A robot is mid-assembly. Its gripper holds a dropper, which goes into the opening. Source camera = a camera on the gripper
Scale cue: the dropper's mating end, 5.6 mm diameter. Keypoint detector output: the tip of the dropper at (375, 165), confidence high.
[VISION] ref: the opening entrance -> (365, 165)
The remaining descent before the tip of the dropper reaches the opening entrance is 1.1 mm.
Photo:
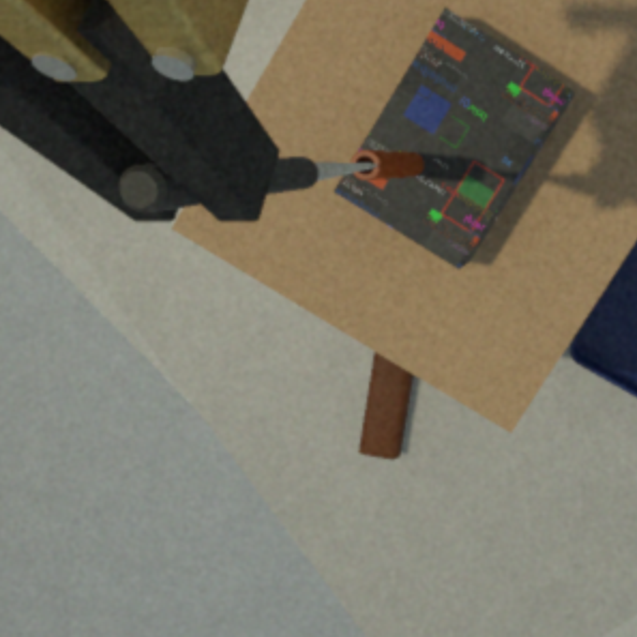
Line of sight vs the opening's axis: 20°
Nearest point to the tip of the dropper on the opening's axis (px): (363, 165)
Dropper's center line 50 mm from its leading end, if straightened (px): (303, 166)
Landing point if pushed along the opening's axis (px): (376, 165)

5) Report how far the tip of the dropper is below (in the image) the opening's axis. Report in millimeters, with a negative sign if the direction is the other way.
0

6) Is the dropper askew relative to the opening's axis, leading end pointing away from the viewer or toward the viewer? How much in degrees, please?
Toward, 2°

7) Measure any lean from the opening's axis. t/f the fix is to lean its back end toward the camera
true

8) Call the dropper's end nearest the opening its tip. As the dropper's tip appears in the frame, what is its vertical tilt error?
Tip tilted up

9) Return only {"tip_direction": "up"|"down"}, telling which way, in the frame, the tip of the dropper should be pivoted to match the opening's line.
{"tip_direction": "down"}

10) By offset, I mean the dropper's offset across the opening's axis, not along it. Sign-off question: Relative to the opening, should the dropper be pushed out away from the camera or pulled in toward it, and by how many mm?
Out away from the camera, 4 mm
